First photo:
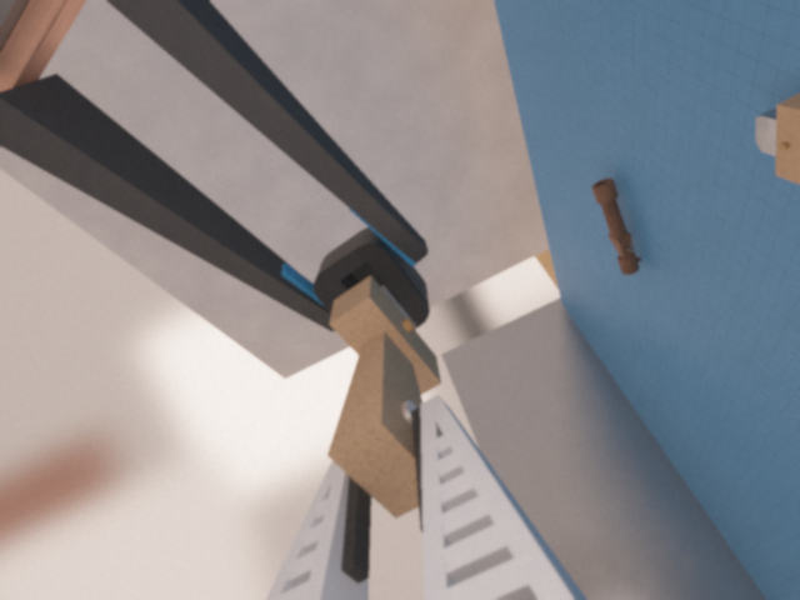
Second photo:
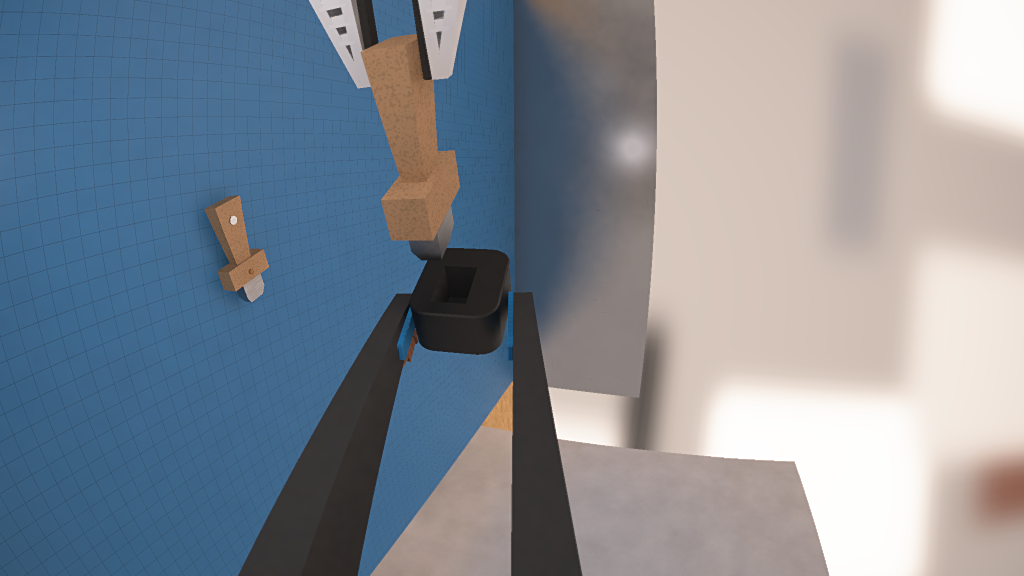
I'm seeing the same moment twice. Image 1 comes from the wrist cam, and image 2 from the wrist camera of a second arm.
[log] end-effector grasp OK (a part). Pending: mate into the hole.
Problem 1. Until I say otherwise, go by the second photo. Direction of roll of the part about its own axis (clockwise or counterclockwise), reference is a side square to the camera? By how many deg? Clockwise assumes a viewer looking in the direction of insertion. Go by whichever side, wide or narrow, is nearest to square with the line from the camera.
Clockwise, 22 deg
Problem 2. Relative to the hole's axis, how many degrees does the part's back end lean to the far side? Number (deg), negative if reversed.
1
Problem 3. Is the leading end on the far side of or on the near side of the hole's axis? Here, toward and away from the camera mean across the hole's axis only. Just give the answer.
Far side
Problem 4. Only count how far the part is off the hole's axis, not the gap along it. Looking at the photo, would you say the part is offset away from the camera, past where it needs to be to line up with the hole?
Yes
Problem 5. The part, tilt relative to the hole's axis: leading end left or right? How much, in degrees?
Right, 2 deg
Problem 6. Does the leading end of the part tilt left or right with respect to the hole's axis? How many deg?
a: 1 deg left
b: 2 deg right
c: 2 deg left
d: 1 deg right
b
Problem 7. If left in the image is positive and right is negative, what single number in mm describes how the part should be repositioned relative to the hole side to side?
-4.2 mm
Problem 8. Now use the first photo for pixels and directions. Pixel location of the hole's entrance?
[370, 292]
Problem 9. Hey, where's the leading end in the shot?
[387, 305]
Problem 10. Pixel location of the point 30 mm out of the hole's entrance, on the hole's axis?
[365, 341]
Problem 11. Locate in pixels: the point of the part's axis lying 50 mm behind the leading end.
[388, 415]
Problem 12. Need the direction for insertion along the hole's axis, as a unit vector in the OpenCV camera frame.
[0.00, -0.47, 0.88]
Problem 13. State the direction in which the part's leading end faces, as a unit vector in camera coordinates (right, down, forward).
[-0.03, -0.45, 0.89]
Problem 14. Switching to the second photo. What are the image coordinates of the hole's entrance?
[454, 283]
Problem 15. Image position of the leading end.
[435, 249]
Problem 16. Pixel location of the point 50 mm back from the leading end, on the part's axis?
[407, 97]
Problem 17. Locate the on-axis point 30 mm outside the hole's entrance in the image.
[442, 203]
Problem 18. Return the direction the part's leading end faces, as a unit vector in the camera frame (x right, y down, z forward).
[0.07, 0.77, 0.63]
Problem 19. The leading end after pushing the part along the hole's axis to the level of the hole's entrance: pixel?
[440, 278]
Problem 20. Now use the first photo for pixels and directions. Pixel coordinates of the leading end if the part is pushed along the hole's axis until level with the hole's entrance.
[387, 288]
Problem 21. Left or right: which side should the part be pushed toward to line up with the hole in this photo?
left
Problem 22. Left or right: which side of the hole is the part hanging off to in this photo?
right
